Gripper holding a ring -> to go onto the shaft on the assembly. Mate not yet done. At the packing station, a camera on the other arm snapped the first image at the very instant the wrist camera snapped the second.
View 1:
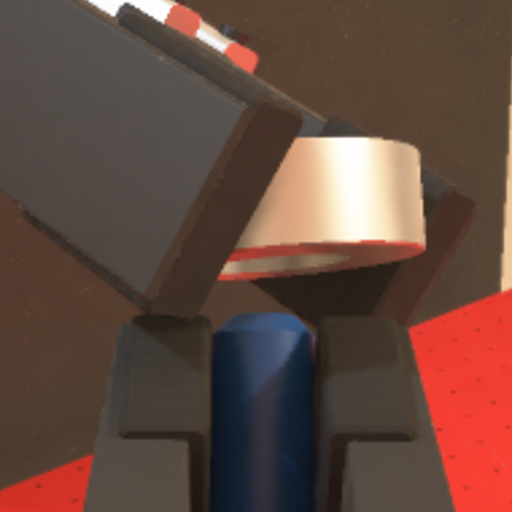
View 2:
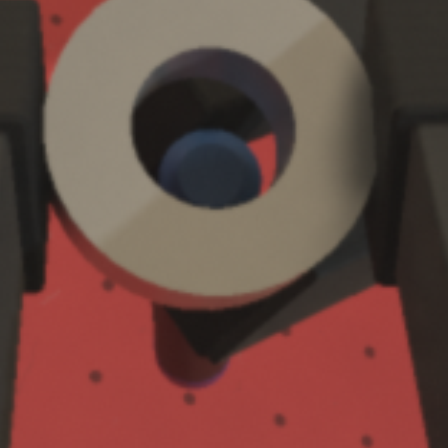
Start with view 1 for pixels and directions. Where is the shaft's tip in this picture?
(263, 317)

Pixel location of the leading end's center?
(276, 264)

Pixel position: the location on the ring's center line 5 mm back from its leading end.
(273, 216)

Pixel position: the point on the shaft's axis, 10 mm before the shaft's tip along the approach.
(263, 221)

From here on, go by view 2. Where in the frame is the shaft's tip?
(211, 174)

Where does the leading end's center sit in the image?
(199, 152)

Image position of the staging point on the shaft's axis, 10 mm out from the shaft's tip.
(213, 148)

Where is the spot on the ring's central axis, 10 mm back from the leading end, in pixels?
(213, 127)

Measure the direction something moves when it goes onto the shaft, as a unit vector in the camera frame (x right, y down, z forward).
[0.00, 0.27, 0.96]

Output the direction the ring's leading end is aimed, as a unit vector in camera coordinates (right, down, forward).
[-0.11, 0.24, 0.96]

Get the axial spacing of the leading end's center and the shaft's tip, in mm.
5.6

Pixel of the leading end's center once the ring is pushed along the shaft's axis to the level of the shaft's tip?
(198, 166)

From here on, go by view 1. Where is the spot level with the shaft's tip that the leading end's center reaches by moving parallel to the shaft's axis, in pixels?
(276, 317)

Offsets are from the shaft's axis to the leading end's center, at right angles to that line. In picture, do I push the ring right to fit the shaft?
No

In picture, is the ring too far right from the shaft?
Yes

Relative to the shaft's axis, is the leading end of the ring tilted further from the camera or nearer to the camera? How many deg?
4° further

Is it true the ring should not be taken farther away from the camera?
Yes

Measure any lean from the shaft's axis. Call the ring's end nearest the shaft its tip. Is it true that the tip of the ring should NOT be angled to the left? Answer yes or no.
no

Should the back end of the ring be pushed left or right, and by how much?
Right, 5°
